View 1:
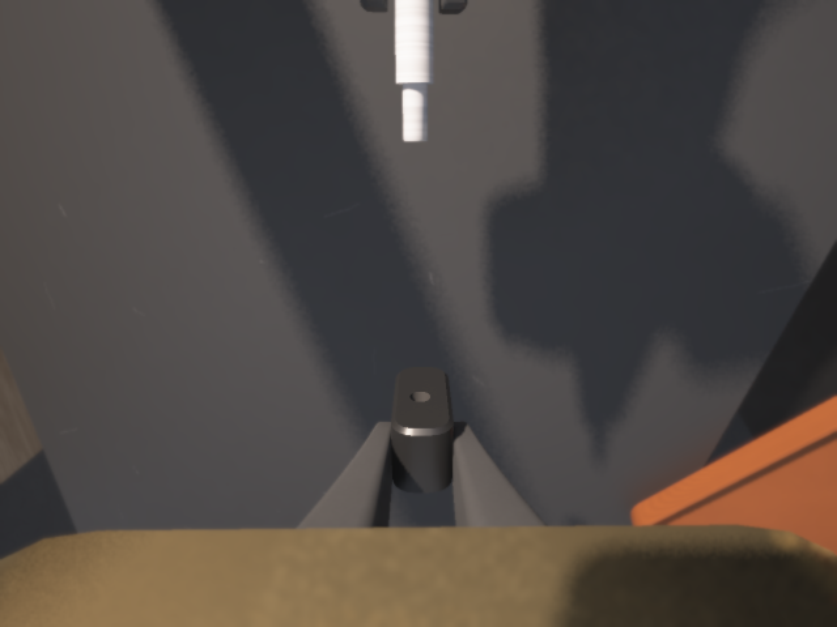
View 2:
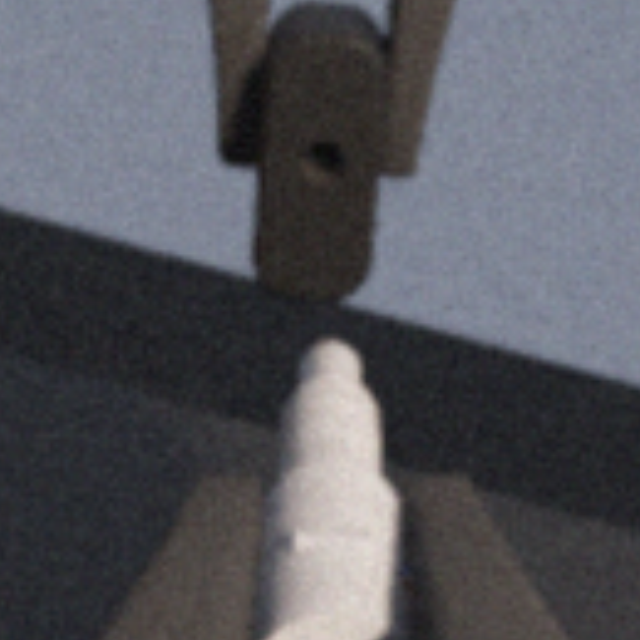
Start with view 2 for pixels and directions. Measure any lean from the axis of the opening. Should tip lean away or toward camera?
toward
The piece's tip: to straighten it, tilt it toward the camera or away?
Toward, by 3°.
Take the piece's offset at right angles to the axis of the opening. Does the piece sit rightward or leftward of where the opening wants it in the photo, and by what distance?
Rightward, 0.9 mm
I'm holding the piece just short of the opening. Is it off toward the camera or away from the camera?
It's off toward the camera.
